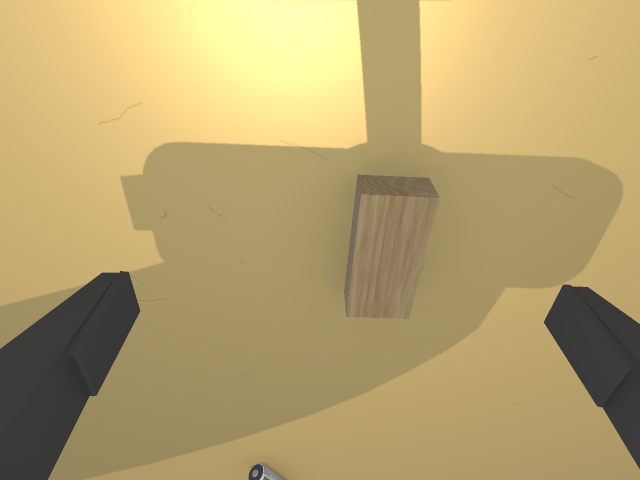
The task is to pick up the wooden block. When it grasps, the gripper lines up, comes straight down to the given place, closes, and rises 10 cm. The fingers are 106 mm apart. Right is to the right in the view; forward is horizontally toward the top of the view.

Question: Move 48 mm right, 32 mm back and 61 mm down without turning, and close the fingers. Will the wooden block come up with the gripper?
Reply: Yes

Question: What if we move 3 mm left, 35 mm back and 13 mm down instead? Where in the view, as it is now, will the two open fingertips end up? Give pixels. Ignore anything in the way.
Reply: (168, 344) and (489, 353)

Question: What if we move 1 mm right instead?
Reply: (139, 291) and (555, 303)

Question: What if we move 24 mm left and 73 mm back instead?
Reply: (123, 444) and (419, 450)

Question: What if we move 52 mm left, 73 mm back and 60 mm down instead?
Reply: (114, 321) and (335, 327)

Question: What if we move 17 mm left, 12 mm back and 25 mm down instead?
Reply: (123, 266) and (451, 276)

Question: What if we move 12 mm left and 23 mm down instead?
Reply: (123, 238) and (474, 250)

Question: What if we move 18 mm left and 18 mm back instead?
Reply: (85, 339) and (466, 349)
